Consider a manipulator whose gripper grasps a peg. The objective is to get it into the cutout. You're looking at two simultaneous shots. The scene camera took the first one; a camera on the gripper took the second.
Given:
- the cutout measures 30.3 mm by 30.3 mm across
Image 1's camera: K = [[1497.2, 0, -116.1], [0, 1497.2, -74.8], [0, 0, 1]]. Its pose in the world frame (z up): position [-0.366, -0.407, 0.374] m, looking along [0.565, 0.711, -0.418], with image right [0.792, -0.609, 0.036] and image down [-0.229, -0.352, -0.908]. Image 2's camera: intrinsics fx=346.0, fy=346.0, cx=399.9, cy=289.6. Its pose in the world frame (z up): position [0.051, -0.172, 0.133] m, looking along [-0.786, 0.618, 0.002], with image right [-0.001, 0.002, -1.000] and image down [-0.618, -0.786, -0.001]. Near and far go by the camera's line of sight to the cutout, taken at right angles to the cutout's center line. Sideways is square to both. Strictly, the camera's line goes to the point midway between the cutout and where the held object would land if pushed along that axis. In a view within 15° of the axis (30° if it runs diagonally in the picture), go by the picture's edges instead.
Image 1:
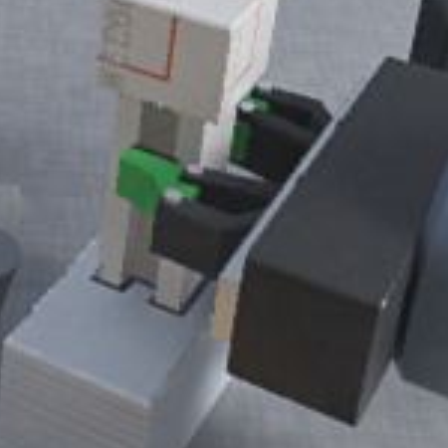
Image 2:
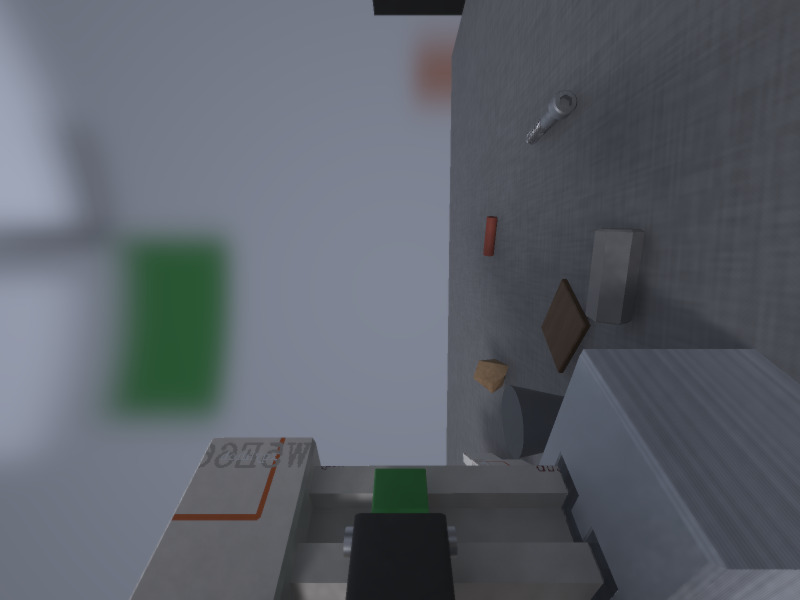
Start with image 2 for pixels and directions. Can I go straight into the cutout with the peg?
Yes. It's lined up and straight, so push it straight in.
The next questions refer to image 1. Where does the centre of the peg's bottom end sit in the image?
(154, 272)
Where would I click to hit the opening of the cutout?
(156, 271)
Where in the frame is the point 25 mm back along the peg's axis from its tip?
(163, 205)
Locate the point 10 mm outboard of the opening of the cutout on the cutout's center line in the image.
(159, 245)
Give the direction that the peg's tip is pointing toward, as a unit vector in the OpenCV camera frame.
[-0.03, 0.91, 0.42]
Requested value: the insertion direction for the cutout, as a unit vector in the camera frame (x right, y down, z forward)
[-0.04, 0.91, 0.42]
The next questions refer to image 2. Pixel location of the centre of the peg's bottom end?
(566, 540)
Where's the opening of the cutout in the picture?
(568, 539)
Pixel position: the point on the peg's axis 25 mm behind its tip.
(474, 540)
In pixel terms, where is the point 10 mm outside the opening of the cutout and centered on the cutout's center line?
(531, 539)
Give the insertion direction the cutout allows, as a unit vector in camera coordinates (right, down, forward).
[1.00, 0.00, 0.00]
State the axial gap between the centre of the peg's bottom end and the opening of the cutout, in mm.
0.2
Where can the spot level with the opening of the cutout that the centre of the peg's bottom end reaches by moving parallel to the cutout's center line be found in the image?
(567, 540)
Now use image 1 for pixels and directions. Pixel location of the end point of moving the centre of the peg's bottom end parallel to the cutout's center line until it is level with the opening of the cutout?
(154, 273)
